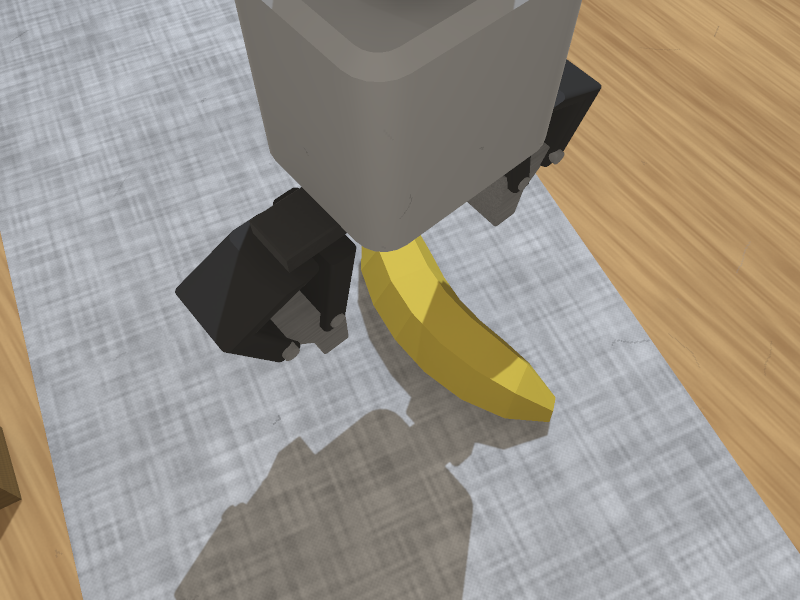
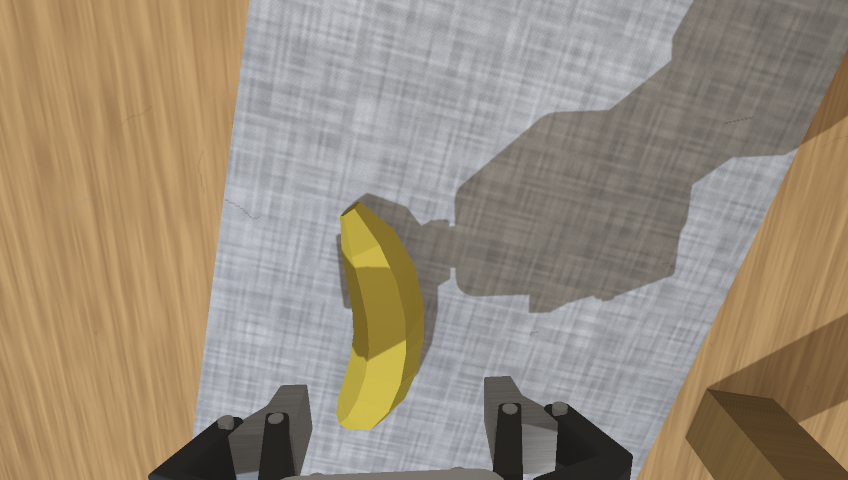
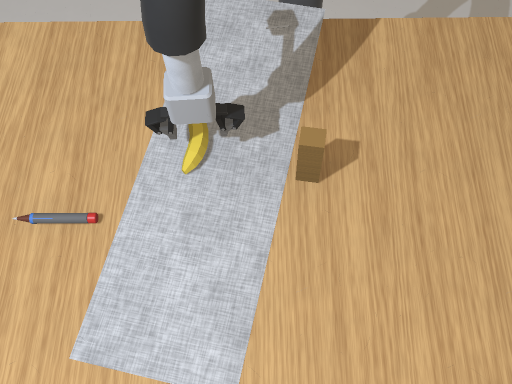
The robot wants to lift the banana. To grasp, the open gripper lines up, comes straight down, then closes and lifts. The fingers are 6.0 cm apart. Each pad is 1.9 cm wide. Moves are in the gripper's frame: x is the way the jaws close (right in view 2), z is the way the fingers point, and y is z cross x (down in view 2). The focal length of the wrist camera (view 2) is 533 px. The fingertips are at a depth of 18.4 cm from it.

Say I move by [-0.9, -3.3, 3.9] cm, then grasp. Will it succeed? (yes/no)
yes

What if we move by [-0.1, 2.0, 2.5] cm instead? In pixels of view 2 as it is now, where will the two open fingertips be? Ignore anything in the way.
[323, 408] and [472, 402]

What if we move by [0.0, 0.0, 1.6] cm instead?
[317, 379] and [478, 372]

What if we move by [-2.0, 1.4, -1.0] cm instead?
[250, 464] and [429, 456]

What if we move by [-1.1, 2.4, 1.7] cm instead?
[297, 432] and [450, 426]

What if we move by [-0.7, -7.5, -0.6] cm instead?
[252, 202] and [463, 194]
